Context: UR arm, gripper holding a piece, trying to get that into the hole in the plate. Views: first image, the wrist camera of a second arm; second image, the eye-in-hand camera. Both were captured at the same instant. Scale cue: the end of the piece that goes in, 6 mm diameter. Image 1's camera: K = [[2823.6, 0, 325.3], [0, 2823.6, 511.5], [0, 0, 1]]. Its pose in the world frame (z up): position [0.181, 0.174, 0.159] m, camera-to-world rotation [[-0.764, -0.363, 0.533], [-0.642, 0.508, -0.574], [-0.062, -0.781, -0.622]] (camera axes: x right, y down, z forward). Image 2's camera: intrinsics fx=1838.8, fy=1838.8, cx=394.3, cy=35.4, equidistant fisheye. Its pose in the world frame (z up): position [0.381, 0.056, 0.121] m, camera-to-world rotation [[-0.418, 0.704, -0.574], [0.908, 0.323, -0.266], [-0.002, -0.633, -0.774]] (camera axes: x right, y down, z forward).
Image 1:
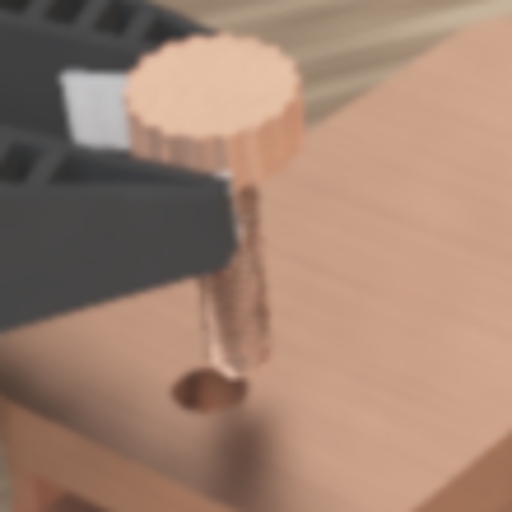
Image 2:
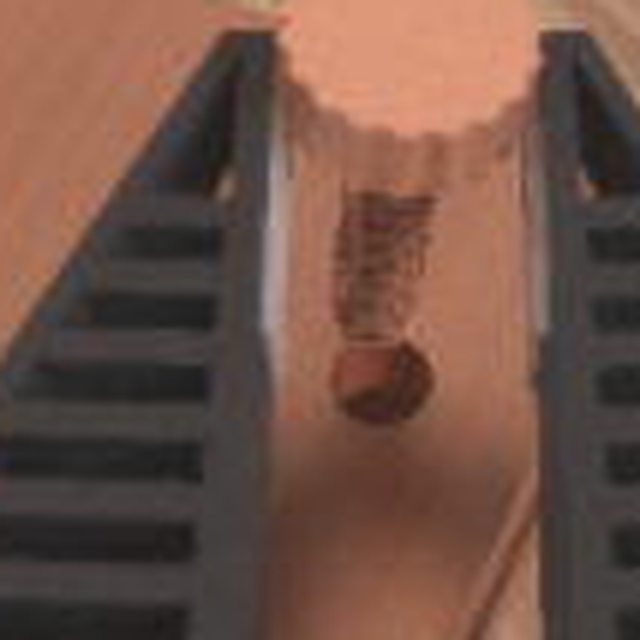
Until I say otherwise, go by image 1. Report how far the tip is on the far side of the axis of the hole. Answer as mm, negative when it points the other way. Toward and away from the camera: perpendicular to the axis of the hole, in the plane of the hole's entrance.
0
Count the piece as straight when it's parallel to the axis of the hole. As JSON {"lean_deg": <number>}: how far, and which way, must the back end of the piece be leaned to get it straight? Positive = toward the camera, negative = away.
{"lean_deg": -5}
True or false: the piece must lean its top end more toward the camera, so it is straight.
False
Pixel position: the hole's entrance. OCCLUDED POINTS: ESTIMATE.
(209, 389)
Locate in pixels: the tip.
(240, 355)
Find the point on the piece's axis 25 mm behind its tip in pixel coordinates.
(215, 124)
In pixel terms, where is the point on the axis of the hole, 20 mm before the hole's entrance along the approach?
(189, 199)
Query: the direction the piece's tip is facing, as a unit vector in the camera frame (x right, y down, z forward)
[0.06, 0.72, 0.69]
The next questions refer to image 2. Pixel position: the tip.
(371, 314)
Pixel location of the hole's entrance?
(381, 379)
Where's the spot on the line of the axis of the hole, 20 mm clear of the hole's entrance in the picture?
(378, 215)
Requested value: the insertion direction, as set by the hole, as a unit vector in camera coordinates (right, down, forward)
[0.00, 0.63, 0.77]
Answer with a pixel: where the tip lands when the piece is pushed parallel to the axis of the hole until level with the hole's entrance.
(372, 341)
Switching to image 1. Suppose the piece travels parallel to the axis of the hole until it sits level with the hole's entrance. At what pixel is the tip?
(243, 388)
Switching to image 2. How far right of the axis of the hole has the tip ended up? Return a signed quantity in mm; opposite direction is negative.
-1
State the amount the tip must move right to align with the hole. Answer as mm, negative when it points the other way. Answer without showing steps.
1
